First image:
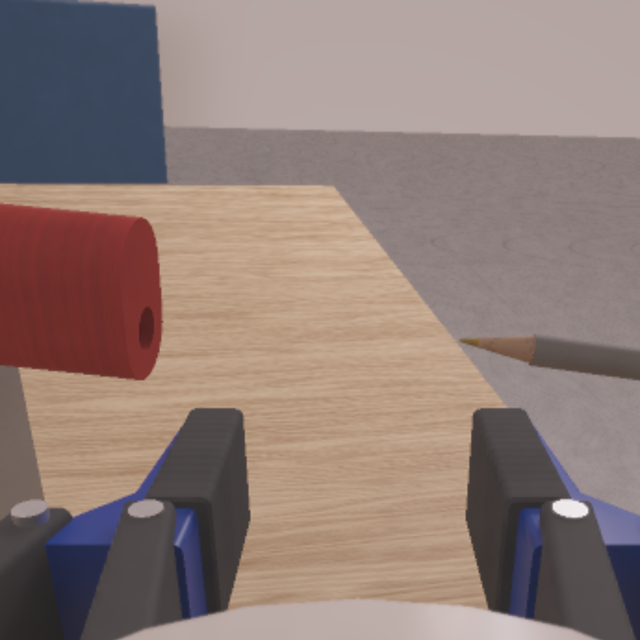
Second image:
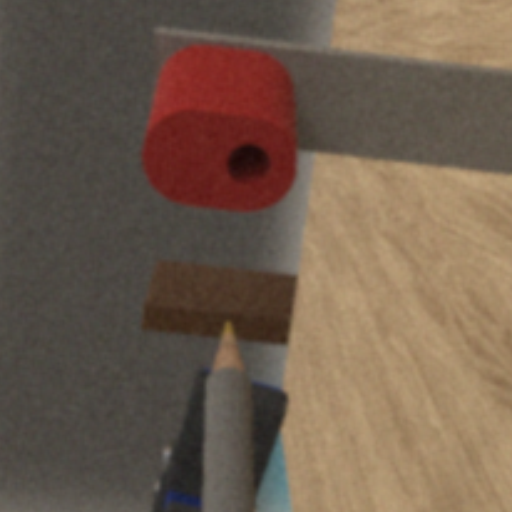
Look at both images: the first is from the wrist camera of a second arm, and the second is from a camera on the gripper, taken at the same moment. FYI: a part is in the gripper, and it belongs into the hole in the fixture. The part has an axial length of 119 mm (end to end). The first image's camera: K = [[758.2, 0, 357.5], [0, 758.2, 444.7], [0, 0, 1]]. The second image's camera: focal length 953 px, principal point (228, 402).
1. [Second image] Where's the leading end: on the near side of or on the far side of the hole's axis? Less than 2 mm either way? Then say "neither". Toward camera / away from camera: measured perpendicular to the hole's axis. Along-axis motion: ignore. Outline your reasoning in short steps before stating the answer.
The second image: leading end at (228, 323), hole at (249, 164)
The first image: leading end at (459, 340), hole at (146, 329)
Let g be the gap along the axis, d the offset away from the second image's camera, and s the offset to the right in the second image
s ≈ -2.5 mm
In the second image it looks 27.1 mm out along the axis: 0.44 g + 0.9 d + 0.01 s = 27.1
In the first image it looks 69.9 mm out along the axis: 0.95 g - 0.28 d + 0.16 s = 69.9
Solving: g = 72.4 mm, d = -5.3 mm
So: near side
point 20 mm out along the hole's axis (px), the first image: (231, 338)
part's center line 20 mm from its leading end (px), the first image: (545, 351)
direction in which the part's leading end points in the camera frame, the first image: [-0.99, -0.14, 0.02]
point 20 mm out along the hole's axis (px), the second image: (247, 206)
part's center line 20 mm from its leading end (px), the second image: (228, 396)
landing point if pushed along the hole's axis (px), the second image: (239, 141)
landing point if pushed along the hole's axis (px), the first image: (153, 308)
